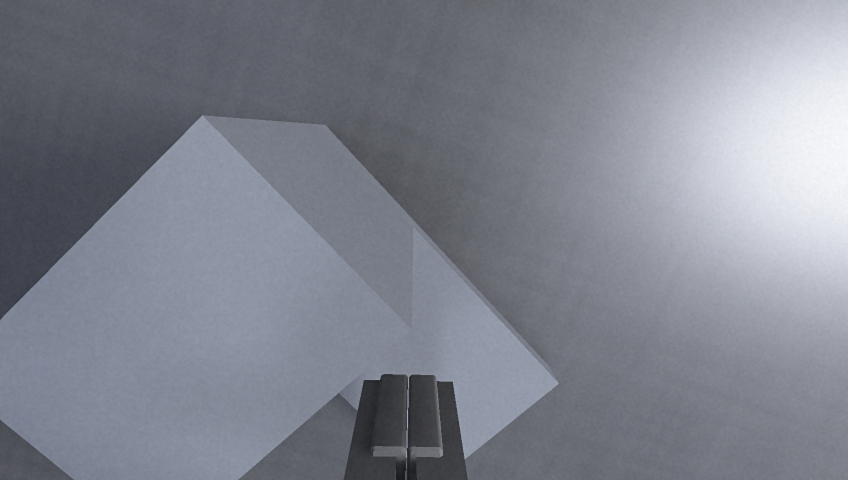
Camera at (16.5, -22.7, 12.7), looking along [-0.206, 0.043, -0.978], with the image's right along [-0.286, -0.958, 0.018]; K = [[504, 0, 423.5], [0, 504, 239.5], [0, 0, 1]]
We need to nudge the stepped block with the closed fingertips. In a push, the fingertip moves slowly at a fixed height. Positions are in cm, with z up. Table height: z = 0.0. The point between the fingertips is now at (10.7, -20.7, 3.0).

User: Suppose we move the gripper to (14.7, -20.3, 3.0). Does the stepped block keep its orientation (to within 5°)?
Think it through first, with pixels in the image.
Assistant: The push goes from (407, 426) to (328, 256).
In the image, it goes mostly up.
The center of mass is at (307, 289).
The push's line passes right of the center of mass.
Pushing up, right of the center of mass, turns it counterclockwise.
Answer: No

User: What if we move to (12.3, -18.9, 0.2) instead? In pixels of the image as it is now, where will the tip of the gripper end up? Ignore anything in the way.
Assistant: (323, 332)
